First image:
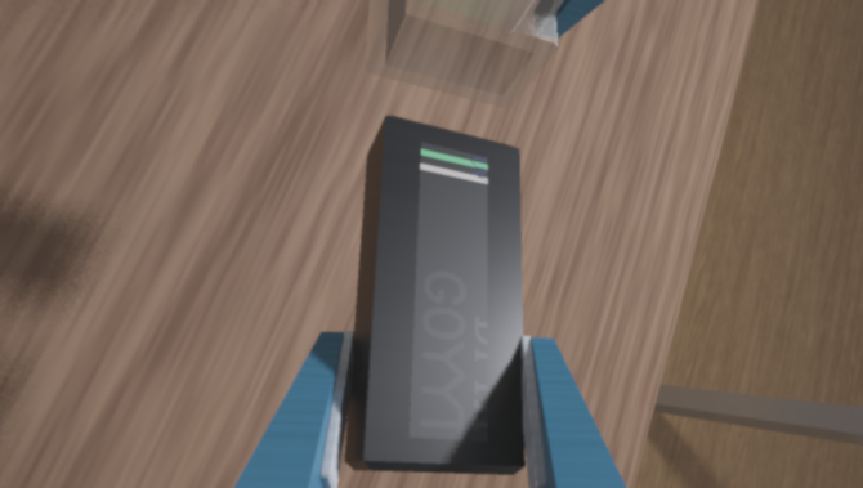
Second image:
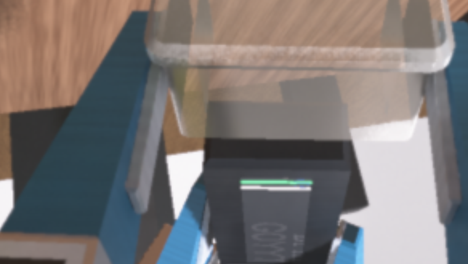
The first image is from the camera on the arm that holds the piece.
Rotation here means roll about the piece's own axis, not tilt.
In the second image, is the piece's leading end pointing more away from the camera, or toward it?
Toward
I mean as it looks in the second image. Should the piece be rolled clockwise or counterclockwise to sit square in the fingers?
Clockwise
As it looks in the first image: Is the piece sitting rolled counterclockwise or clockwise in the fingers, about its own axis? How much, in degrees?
21° clockwise
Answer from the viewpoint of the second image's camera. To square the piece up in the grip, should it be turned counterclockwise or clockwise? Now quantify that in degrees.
21° clockwise
